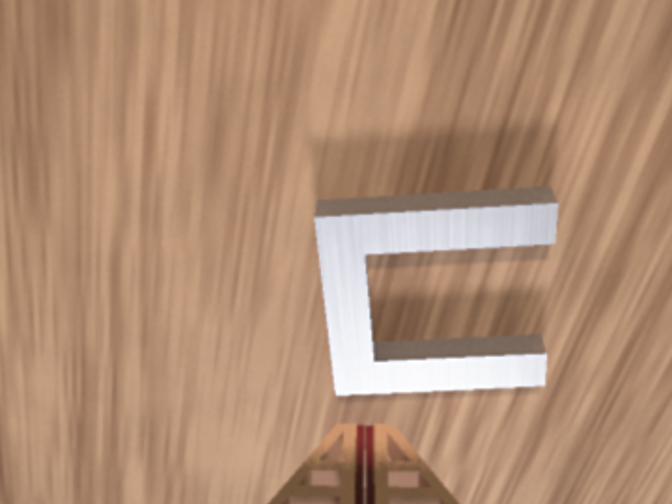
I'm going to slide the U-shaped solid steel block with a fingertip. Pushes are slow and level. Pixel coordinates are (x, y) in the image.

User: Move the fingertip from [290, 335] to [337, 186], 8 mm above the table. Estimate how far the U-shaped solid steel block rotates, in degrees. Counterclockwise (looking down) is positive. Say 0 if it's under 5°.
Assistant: -11
